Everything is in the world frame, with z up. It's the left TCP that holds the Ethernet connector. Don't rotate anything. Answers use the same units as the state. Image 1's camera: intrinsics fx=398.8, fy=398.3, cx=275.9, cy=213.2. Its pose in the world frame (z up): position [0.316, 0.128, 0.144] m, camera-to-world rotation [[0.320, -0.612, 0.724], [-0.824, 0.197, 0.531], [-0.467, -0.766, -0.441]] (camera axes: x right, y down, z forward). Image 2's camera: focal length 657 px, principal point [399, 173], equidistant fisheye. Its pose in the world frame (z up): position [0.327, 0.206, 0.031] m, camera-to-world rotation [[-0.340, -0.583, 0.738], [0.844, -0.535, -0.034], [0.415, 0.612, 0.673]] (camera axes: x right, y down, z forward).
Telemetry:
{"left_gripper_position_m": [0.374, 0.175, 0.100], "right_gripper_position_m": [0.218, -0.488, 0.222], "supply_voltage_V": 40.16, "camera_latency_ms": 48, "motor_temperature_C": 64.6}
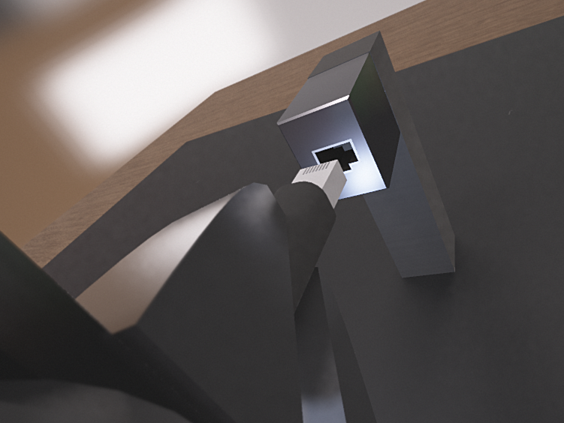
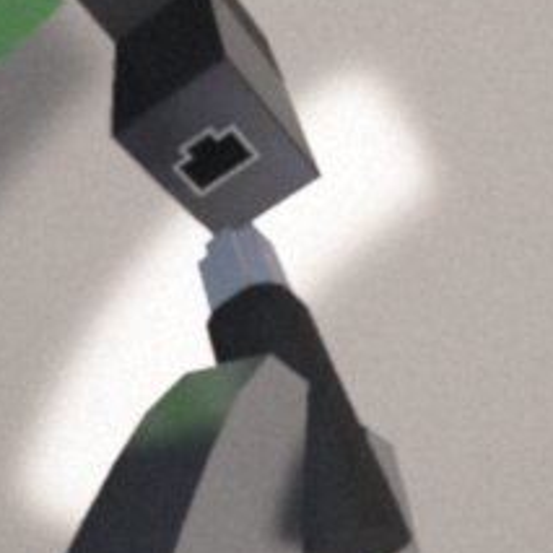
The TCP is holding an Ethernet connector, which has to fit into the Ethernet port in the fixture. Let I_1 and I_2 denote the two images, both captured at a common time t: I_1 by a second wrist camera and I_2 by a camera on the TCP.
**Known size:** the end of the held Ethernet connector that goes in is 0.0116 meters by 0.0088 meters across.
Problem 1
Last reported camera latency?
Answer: 48 ms

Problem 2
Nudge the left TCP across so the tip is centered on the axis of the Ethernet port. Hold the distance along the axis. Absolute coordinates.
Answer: [0.374, 0.178, 0.095]

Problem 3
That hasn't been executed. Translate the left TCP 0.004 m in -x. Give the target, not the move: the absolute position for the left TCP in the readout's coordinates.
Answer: [0.370, 0.175, 0.100]
